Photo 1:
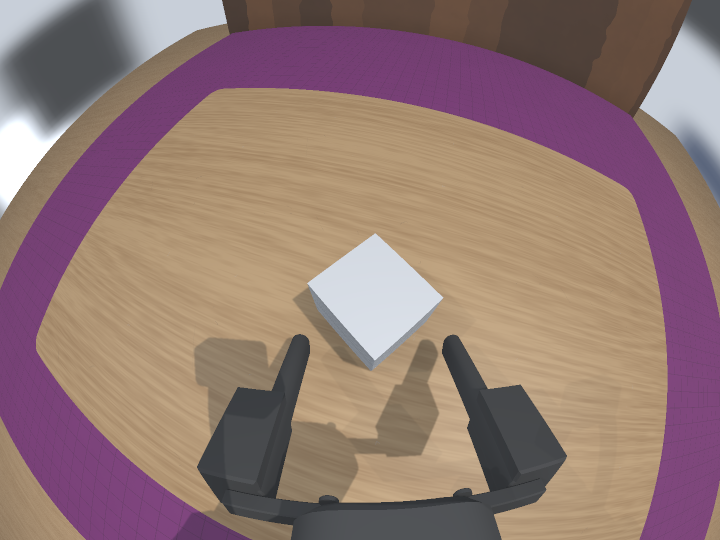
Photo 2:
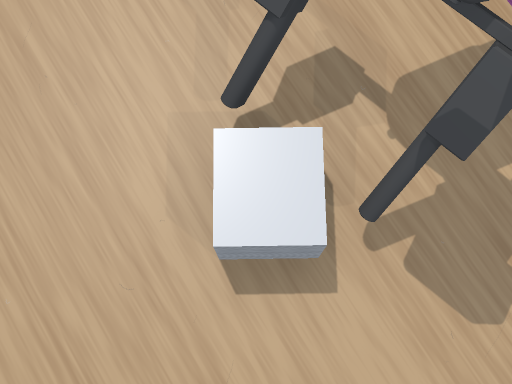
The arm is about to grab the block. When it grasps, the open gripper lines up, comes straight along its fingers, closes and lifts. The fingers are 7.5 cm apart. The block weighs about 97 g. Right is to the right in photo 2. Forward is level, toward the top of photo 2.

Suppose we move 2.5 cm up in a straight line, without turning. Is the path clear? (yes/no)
yes
